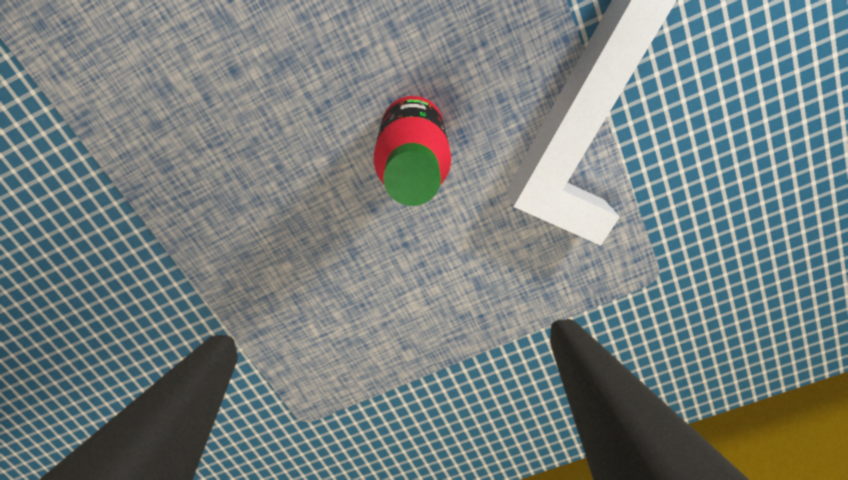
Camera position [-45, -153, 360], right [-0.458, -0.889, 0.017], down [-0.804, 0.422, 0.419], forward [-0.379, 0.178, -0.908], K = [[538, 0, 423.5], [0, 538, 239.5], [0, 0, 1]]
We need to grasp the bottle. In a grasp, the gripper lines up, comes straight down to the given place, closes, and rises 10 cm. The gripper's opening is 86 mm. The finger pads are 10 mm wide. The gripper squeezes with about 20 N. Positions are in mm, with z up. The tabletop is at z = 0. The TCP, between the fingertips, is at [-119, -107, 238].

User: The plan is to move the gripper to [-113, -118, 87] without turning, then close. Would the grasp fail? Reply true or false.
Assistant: false

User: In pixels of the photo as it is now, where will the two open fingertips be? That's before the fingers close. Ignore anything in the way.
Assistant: [332, 156] and [497, 149]
